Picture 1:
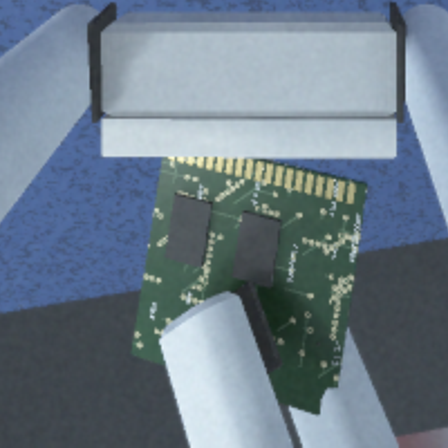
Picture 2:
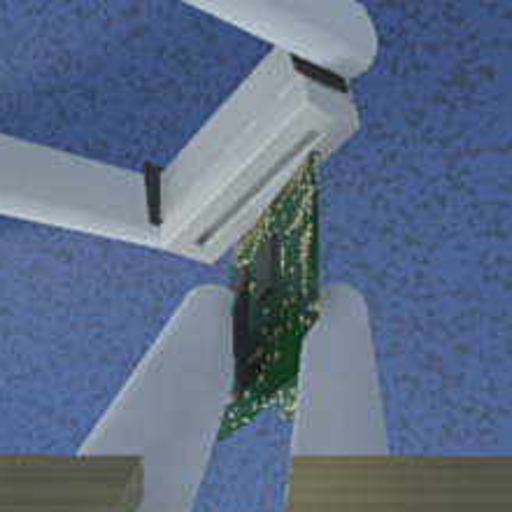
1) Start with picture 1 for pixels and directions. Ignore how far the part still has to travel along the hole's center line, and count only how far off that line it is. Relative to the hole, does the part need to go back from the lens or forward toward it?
Forward toward the lens, 2.4 mm.

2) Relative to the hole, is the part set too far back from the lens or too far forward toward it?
Too far back from the lens, 2.4 mm.

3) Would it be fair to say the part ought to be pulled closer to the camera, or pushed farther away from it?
pulled

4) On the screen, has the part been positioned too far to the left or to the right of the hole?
It has been positioned too far to the right.

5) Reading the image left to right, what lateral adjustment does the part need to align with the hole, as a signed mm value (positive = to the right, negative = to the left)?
-2.2 mm

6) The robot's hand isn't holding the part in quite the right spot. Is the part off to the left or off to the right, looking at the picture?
It's off to the right.

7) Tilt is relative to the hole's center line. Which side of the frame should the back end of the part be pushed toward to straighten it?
Right

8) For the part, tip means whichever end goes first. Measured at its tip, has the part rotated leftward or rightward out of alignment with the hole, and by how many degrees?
Rightward, 9°

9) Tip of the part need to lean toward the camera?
Yes
